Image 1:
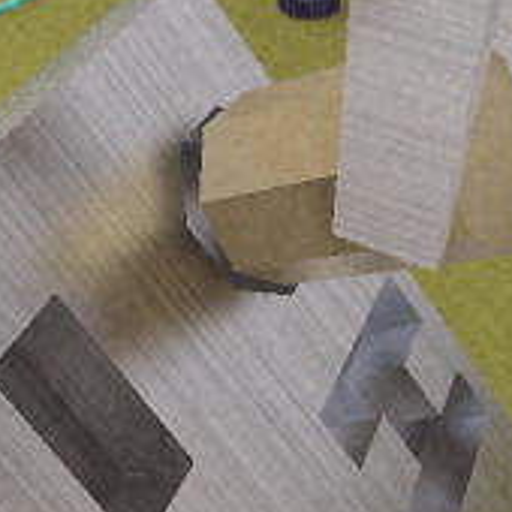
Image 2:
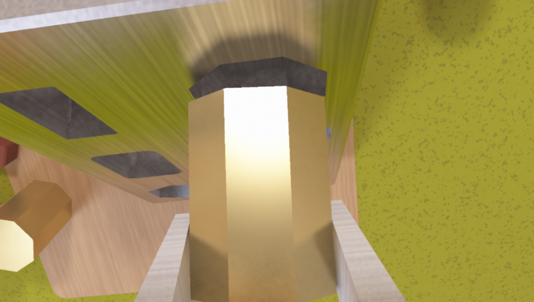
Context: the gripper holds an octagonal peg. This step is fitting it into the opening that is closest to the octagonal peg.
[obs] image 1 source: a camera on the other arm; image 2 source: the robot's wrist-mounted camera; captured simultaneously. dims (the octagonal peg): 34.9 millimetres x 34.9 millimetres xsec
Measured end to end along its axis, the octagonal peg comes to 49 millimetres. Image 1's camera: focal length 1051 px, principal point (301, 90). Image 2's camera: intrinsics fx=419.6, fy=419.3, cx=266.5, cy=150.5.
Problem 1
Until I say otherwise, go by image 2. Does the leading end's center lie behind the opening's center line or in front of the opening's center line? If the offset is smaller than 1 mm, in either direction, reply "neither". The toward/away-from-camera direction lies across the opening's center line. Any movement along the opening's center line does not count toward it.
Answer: In front
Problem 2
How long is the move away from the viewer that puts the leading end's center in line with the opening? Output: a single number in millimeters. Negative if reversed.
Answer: +2
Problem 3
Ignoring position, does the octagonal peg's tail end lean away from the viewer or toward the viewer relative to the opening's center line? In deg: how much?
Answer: 8° away
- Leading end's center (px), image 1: (263, 188)
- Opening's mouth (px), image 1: (253, 199)
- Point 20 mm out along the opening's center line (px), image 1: (330, 168)
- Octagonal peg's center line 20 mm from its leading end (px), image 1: (348, 170)
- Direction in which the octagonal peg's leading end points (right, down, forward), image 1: [-0.79, 0.21, 0.58]
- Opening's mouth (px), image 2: (260, 92)
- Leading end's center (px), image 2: (257, 106)
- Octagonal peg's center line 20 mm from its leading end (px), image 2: (259, 179)
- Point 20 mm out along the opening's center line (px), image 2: (266, 161)
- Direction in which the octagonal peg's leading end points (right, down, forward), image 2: [-0.04, -0.99, 0.15]
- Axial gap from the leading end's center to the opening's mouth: 5 mm
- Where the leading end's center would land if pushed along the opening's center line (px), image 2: (255, 90)
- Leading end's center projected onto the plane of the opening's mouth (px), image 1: (245, 195)
